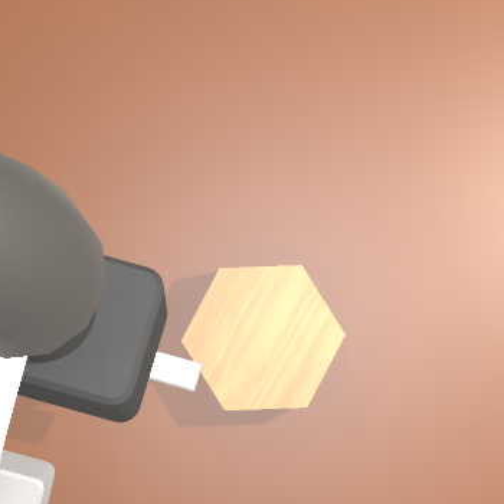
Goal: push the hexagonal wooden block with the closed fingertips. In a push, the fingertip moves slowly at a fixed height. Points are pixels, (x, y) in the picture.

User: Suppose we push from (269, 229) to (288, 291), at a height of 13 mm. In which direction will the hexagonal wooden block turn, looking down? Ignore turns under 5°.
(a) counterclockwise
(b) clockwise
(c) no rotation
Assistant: b
